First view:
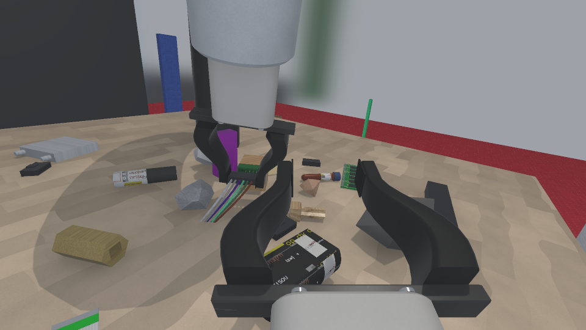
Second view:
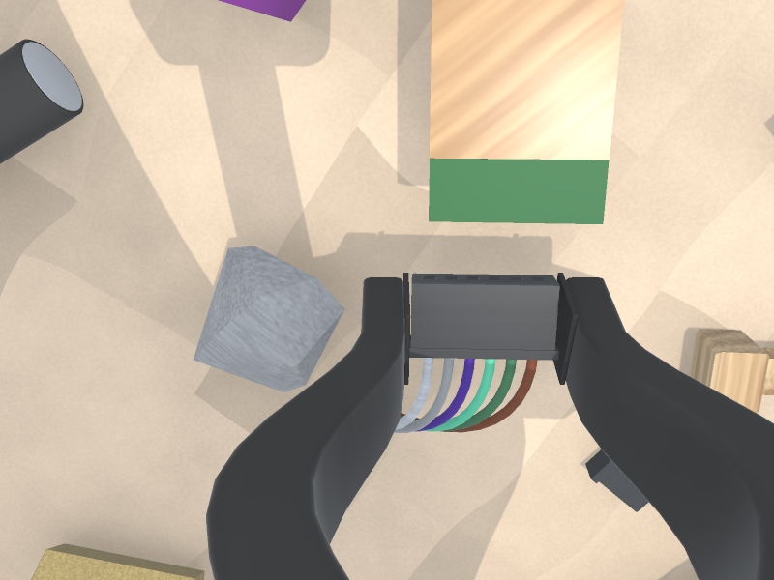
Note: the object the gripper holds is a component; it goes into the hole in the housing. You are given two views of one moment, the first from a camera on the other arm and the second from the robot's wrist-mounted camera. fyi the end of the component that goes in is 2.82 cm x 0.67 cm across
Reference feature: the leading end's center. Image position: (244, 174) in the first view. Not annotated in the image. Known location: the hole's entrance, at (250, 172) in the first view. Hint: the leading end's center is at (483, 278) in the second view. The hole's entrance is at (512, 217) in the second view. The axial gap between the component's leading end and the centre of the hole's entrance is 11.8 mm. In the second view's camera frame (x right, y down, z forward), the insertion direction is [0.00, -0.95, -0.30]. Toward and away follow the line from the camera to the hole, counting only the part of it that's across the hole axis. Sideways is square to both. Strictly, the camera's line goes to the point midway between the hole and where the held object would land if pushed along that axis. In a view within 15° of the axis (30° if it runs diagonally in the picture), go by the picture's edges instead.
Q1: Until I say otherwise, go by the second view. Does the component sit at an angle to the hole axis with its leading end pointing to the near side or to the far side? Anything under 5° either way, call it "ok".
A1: ok
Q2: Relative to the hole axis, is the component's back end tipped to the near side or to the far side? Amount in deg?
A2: 0°
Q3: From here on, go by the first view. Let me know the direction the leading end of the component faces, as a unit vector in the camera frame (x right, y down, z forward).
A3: [0.01, -0.37, 0.93]
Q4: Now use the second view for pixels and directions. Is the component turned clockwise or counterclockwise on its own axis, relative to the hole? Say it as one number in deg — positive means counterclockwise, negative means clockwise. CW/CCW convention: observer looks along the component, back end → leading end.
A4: -2
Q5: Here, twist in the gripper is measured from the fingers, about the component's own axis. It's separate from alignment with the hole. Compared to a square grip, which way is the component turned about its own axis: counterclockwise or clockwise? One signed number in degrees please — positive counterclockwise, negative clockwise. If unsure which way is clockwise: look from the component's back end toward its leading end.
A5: +3
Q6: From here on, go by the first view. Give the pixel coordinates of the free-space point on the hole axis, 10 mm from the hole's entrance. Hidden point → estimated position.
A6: (249, 176)
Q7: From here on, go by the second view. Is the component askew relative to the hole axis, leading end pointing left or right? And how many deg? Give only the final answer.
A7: 0°
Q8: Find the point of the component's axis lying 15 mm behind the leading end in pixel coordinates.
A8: (480, 349)
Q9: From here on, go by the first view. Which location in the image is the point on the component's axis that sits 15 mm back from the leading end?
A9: (241, 180)
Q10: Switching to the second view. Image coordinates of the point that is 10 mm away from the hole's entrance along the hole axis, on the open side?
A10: (509, 267)
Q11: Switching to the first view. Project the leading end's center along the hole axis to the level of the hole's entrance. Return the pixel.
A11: (246, 170)
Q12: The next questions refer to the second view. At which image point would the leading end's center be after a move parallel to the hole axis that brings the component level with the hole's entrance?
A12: (486, 218)
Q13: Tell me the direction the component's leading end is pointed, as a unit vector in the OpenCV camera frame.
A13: [0.00, -0.95, -0.30]
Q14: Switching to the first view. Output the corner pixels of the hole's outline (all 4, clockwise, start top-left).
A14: (238, 168), (263, 170), (263, 176), (238, 174)
